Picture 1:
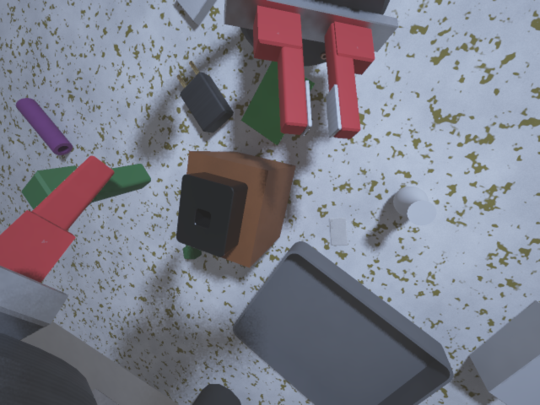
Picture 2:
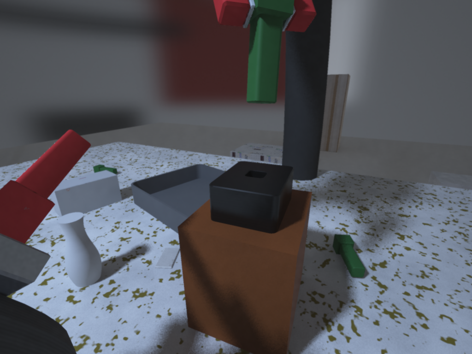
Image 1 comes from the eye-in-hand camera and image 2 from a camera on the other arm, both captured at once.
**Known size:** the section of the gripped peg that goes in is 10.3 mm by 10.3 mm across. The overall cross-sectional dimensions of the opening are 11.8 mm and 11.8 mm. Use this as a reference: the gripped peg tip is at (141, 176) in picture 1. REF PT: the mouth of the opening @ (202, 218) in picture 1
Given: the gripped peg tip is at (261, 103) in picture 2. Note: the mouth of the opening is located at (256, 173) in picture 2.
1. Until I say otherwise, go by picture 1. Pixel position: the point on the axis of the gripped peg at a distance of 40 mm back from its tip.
(53, 196)

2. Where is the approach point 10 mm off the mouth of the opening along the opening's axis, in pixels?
(193, 222)

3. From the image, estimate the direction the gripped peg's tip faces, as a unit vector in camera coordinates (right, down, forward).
[0.35, -0.30, 0.89]

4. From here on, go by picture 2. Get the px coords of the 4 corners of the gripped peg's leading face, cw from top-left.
(246, 102), (256, 102), (276, 103), (265, 103)

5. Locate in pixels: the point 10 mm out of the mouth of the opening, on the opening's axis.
(256, 158)

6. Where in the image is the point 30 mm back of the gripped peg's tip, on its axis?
(266, 22)

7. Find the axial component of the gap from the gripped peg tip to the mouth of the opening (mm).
43 mm

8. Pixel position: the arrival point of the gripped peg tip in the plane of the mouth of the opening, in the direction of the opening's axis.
(258, 196)

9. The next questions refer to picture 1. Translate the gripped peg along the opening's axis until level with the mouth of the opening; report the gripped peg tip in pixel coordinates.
(194, 170)

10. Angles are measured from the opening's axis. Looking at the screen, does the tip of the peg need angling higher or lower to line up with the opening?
Lower

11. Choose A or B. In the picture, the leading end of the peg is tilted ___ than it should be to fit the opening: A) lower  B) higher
B

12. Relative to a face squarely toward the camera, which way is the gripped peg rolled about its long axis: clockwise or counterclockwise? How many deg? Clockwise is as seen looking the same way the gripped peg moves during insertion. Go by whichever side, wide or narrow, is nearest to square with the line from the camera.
Counterclockwise, 19°

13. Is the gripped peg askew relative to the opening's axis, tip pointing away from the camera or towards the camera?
Towards

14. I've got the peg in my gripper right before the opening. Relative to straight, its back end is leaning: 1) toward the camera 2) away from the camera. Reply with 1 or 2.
2
